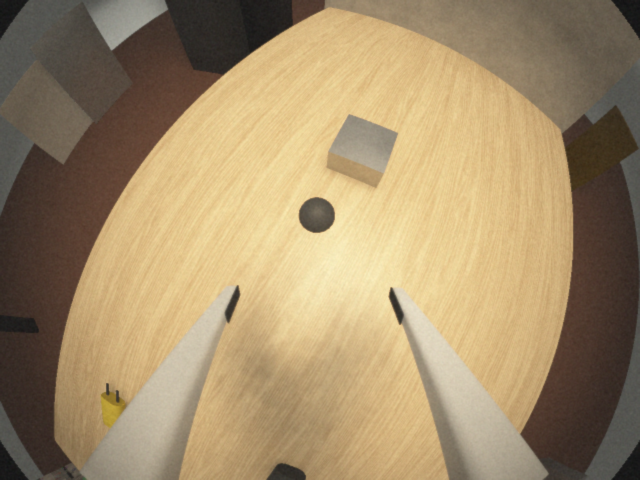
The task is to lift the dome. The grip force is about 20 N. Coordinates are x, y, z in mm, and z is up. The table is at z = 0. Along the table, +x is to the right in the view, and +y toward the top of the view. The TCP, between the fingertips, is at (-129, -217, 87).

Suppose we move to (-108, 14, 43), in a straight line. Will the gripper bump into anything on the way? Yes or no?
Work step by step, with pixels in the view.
Path of the gripper's tip: (314, 292) to (335, 80)
Height above the table: 87 mm to 43 mm
Nothing is in the way.
Answer: No
